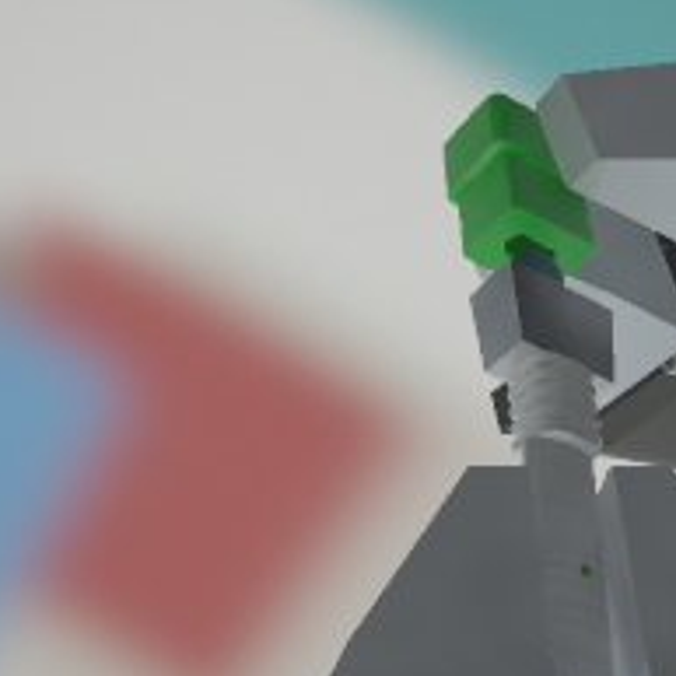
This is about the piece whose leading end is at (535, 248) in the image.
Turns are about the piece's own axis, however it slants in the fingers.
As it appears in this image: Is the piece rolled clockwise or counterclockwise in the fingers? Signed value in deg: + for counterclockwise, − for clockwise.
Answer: -31.3
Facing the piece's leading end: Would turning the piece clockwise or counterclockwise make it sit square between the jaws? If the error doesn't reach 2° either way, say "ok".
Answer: Clockwise
